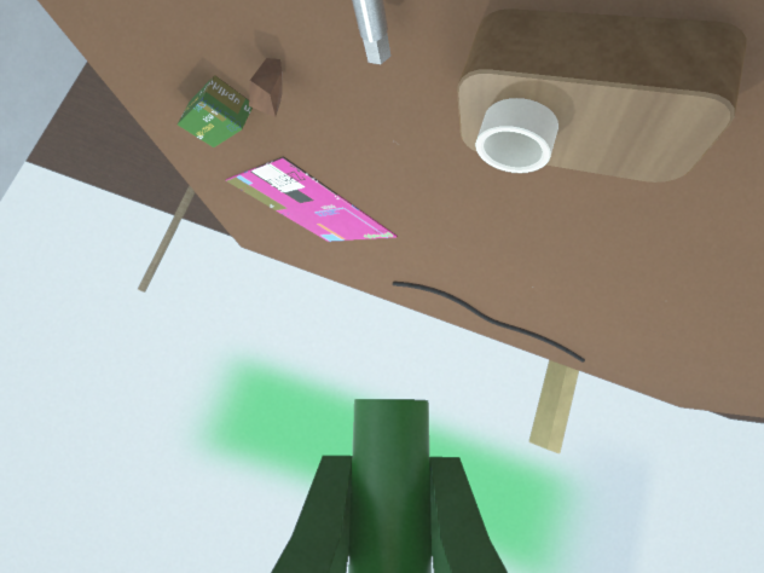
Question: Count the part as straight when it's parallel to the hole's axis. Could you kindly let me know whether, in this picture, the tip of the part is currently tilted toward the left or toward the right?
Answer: The tip is tilted toward the left.
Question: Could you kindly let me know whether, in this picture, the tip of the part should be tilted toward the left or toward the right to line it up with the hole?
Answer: The tip should be tilted toward the right.
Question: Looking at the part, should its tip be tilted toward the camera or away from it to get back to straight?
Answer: toward
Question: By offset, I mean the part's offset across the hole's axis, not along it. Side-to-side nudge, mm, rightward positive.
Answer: 11 mm
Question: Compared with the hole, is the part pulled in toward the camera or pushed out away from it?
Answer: Pulled in
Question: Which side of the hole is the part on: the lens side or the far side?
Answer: the lens side
